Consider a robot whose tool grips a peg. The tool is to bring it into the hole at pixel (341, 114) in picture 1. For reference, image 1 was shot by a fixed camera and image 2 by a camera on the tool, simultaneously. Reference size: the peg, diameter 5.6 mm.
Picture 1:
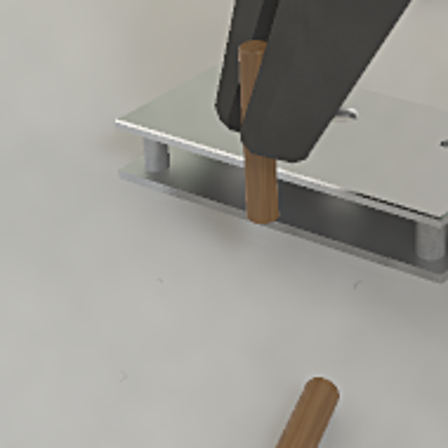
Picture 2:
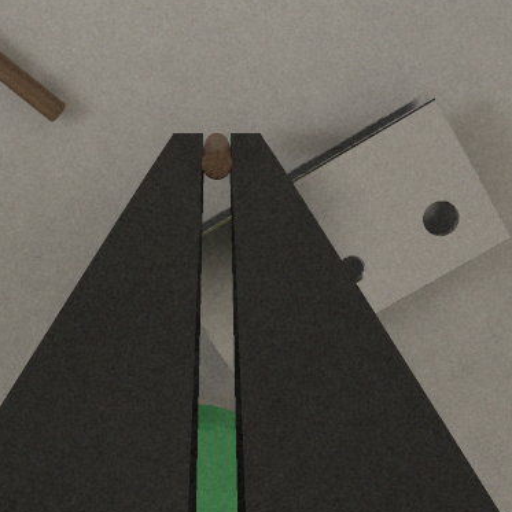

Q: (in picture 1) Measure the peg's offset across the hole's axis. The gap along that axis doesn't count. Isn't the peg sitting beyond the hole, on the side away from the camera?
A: No
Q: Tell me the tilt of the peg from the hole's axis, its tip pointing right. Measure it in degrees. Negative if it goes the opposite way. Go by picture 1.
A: 0.0
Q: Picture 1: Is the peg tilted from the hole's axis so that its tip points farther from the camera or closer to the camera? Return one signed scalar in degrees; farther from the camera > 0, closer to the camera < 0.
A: 0.0
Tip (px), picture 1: [262, 217]
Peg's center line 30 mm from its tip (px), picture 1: [255, 56]
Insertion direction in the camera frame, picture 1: [0.05, 0.95, 0.30]
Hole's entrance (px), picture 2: [351, 269]
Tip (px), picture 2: [216, 144]
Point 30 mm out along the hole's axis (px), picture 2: [380, 314]
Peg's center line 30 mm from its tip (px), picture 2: [216, 163]
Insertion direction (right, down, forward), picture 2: [0.00, -0.15, 0.99]
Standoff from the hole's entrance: 0.2 mm
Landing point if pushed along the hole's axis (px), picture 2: [216, 144]
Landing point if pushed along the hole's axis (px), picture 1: [262, 218]
